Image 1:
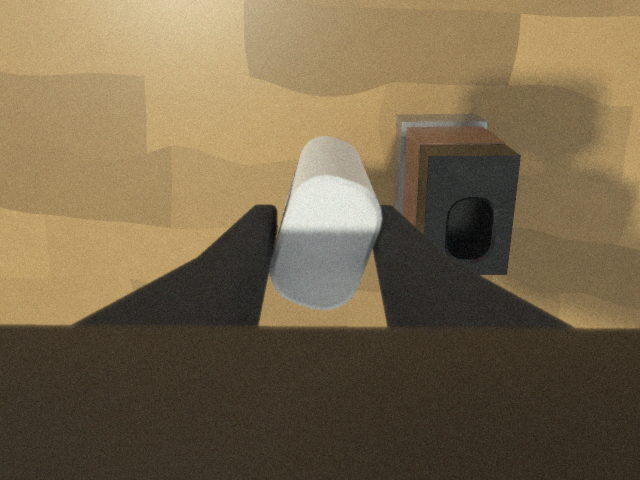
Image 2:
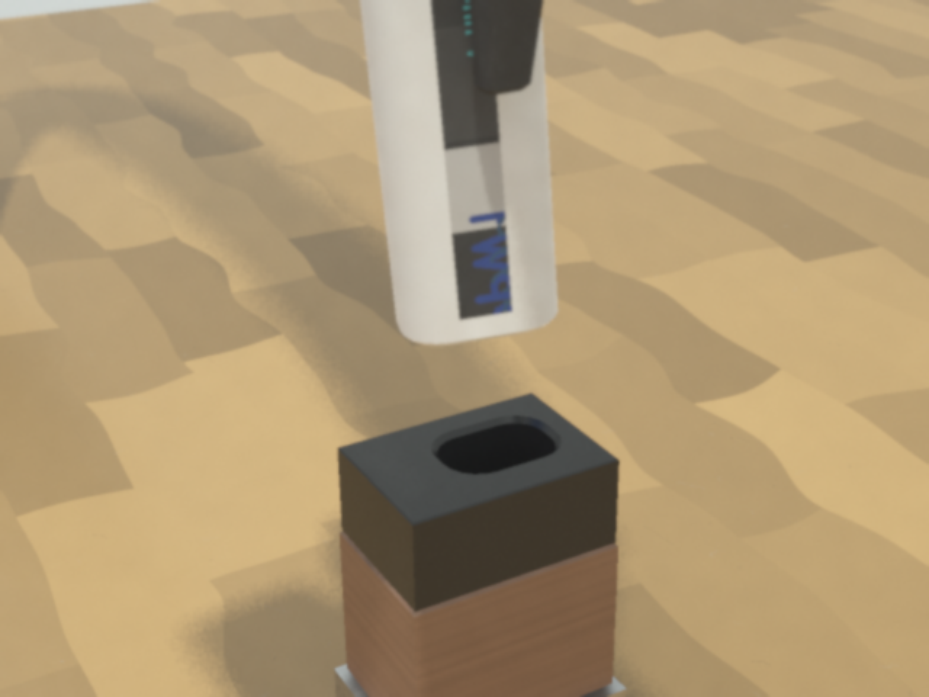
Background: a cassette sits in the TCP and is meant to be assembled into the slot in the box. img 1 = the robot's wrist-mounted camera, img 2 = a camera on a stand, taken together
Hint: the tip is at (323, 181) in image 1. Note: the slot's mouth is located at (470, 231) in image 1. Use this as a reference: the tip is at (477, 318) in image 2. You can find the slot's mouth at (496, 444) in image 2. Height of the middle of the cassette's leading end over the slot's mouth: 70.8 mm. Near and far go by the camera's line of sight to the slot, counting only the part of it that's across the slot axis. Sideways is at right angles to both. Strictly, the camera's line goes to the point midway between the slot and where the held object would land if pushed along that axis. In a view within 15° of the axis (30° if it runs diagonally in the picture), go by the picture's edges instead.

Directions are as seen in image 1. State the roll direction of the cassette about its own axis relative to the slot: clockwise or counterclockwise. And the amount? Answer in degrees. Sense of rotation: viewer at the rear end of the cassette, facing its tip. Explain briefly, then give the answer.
Across its tip, its midline runs from (298, 173) to (348, 189)
Matched to the slot, that would run from (297, 181) to (350, 181)
So it's rolled about 19° clockwise
Final answer: Clockwise, 19°
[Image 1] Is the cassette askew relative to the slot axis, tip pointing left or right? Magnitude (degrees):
Left, 2°
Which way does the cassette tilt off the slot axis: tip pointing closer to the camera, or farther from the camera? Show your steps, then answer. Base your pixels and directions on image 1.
If it were straight, the cassette would be seen about 15° from end-on
It's seen about 11° from end-on
Its rear end leans 15 - 11 = 4° closer to the camera, so its tip points farther from the camera
Final answer: Farther
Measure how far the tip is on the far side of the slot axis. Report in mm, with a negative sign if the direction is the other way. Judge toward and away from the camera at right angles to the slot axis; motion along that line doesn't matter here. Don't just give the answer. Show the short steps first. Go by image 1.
Image 1: tip at (323, 181), slot at (470, 231)
Image 2: tip at (477, 318), slot at (496, 444)
Let g be the gap along the axis, d the offset away from image 1's camera, and s the offset to the right in image 1
s ≈ -41.5 mm
In image 1 it looks -37.2 mm out along the axis: 0.41 g + 0.89 d + 0.17 s = -37.2
In image 2 it looks 21.9 mm out along the axis: 0.86 g + 0.41 d + 0.28 s = 21.9
Solving: g = 70.6 mm, d = -66.4 mm
Final answer: -66.4
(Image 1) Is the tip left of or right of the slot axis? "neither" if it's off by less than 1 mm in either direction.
Left
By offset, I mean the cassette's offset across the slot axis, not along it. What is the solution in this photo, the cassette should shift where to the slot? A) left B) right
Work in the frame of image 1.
B
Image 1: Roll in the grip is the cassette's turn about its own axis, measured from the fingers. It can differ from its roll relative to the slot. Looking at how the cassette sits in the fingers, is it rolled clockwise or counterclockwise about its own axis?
Clockwise
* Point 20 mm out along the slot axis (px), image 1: (482, 247)
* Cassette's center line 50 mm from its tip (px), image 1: (324, 223)
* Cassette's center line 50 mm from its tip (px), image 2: (453, 38)
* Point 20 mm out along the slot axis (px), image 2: (496, 371)
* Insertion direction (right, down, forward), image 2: [0.01, 0.90, 0.44]
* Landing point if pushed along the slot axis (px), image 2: (479, 644)
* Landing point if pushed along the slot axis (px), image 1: (323, 136)
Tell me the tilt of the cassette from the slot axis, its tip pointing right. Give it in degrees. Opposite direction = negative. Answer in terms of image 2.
4
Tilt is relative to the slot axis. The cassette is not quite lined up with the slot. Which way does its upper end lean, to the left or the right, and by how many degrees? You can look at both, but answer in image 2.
To the left, 4°
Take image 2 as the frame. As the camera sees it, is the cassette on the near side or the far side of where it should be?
the near side
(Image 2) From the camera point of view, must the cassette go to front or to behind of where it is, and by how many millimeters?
To behind, 78.2 mm
